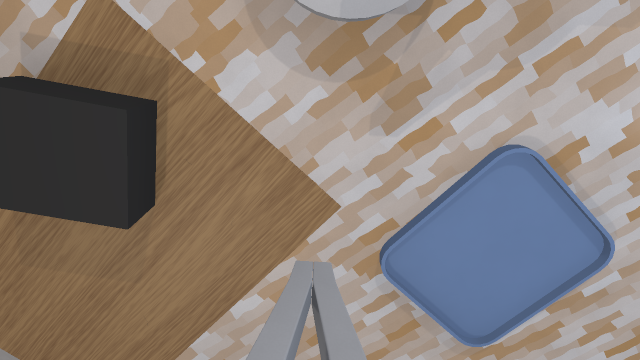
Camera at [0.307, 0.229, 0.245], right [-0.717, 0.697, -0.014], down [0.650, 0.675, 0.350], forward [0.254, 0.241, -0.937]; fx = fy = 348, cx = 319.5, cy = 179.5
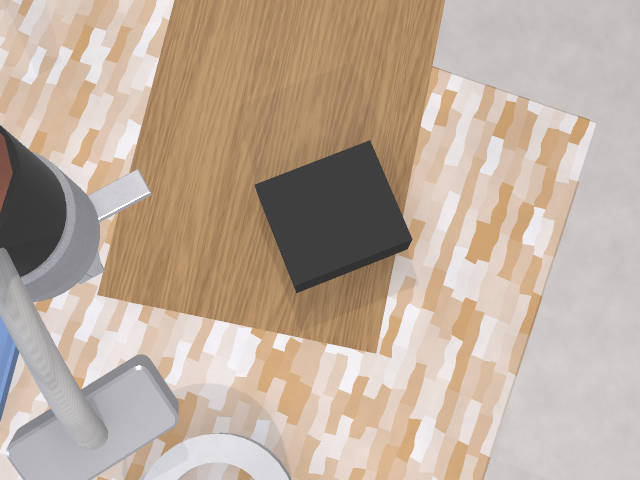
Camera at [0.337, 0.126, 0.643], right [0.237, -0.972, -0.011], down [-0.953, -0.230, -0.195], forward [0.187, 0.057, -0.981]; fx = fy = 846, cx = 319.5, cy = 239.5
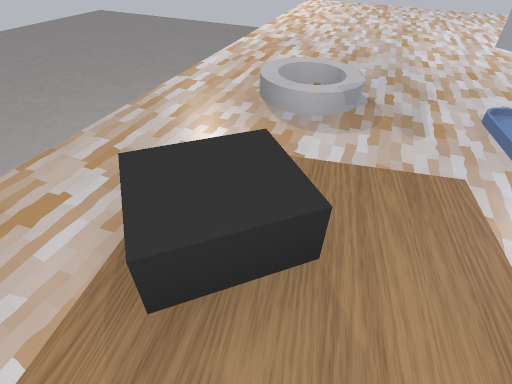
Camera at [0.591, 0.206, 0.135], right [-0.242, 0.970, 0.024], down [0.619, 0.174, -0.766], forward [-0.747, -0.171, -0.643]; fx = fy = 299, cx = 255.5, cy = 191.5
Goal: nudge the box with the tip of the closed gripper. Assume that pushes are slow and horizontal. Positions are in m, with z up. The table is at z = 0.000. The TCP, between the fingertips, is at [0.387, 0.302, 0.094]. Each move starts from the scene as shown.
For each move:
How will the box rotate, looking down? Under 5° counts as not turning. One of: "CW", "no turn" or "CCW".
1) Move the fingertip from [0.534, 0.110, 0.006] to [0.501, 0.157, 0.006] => CCW
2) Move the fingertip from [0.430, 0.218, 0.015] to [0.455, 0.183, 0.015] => no turn
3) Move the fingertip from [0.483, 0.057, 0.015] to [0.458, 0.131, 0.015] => CW
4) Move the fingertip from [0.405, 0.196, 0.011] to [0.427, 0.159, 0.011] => CCW
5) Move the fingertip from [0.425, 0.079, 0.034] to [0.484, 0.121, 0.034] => CCW
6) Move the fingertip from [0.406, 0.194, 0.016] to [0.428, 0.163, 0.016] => CCW
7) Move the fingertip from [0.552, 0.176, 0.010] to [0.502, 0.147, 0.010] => CW
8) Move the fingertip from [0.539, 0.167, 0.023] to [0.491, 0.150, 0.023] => CW
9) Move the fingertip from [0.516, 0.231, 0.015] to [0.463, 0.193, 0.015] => CCW
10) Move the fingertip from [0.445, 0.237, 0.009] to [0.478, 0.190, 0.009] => CW
